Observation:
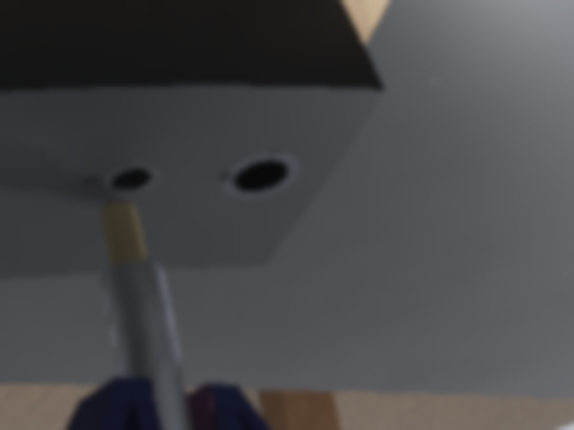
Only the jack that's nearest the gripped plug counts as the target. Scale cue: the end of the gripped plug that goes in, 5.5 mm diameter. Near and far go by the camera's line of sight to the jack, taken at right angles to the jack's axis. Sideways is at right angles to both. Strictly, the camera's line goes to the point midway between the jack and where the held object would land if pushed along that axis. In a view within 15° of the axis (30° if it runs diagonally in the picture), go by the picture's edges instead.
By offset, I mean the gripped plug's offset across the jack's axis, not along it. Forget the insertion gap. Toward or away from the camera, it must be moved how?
Toward the camera
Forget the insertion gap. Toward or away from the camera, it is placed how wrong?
Too far away from the camera
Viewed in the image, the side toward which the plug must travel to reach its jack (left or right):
Right
